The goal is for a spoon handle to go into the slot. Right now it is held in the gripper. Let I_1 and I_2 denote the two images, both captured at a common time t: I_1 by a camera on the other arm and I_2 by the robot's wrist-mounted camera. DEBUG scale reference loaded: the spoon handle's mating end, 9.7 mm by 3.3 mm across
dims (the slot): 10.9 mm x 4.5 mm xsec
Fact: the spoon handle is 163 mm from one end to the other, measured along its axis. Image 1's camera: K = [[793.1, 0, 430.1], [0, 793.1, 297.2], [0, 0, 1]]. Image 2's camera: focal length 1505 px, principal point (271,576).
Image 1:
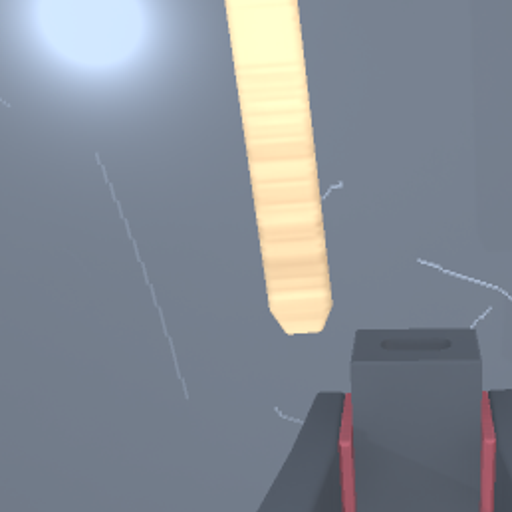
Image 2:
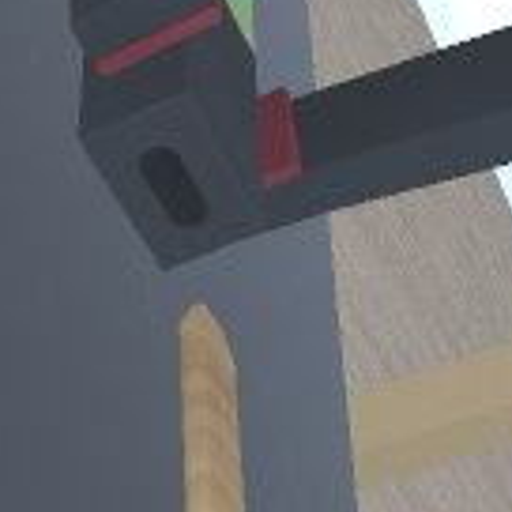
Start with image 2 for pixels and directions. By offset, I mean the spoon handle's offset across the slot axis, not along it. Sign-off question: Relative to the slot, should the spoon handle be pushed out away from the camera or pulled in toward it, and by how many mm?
In toward the camera, 17.8 mm
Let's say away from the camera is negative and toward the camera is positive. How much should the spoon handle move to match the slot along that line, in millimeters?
+17.8 mm
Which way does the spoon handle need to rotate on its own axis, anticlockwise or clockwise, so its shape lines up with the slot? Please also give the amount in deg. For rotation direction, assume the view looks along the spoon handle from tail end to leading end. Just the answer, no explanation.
0.7 degrees clockwise
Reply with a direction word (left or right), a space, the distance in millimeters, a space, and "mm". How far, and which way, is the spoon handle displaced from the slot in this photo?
right 3.3 mm
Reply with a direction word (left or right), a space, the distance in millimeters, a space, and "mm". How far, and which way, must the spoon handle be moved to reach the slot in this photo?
left 3.3 mm
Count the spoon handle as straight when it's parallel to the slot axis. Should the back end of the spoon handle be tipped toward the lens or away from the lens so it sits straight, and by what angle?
Toward the lens, 3.1°
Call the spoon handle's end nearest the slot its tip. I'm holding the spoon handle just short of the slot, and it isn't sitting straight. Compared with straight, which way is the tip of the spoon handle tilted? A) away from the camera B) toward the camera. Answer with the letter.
B
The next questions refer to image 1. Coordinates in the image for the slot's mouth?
(416,344)
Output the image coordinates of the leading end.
(304,330)
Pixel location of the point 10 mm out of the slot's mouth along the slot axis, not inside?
(415,281)
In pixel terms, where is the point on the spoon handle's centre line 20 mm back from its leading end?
(288,205)
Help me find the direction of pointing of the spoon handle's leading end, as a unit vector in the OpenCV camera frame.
[0.06, 0.94, 0.35]
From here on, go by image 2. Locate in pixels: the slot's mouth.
(174,188)
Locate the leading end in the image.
(205,320)
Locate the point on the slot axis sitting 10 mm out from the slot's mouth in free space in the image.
(174,246)
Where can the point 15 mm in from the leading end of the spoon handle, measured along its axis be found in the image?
(210,415)
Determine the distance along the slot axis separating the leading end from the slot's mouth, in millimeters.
0.3
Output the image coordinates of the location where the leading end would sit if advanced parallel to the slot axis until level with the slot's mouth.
(205,319)
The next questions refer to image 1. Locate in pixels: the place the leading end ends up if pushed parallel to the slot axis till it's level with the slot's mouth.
(304,332)
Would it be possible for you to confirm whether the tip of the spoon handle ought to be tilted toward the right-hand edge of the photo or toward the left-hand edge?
It ought to be tilted toward the left-hand edge.
